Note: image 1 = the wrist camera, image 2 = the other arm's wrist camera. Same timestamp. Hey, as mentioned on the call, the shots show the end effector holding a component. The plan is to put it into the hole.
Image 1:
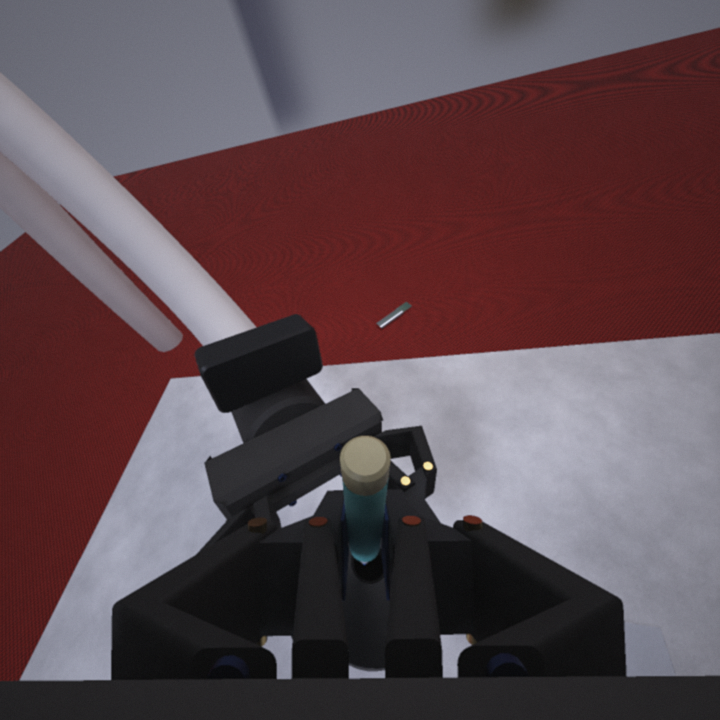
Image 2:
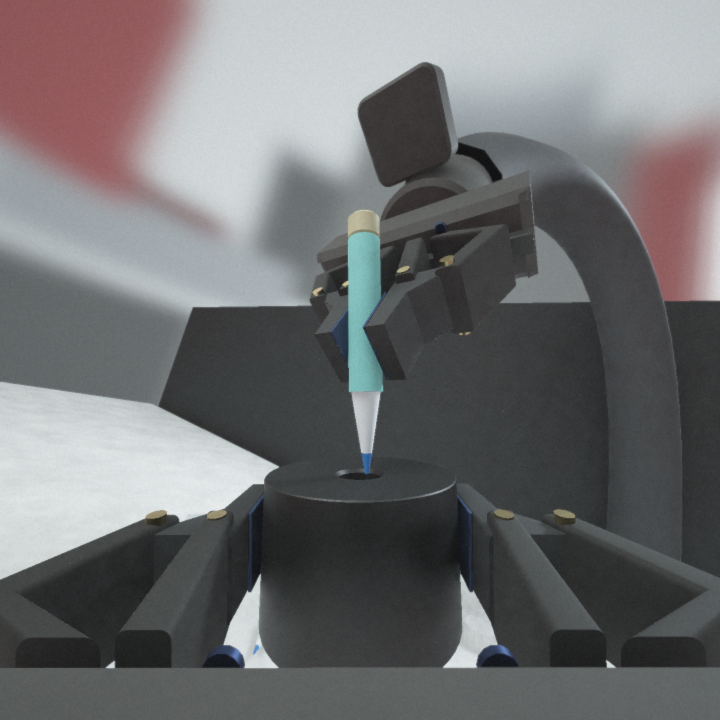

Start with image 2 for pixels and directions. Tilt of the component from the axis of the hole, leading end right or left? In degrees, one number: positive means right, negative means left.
0
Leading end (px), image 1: (364, 563)
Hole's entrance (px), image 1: (369, 560)
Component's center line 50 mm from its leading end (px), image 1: (364, 518)
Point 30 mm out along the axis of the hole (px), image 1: (370, 537)
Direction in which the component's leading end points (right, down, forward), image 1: [0.01, 0.72, 0.69]
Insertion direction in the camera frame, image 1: [0.02, 0.72, 0.69]
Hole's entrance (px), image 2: (359, 473)
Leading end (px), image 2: (366, 473)
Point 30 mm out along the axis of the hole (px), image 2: (359, 379)
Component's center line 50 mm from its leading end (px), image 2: (364, 319)
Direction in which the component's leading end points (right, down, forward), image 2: [0.01, 0.99, -0.14]
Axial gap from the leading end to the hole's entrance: 0 mm
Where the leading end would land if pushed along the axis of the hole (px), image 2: (366, 474)
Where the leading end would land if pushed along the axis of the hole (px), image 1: (364, 563)
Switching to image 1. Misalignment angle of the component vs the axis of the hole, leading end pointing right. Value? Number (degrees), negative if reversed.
0
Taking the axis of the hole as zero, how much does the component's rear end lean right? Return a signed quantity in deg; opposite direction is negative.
0
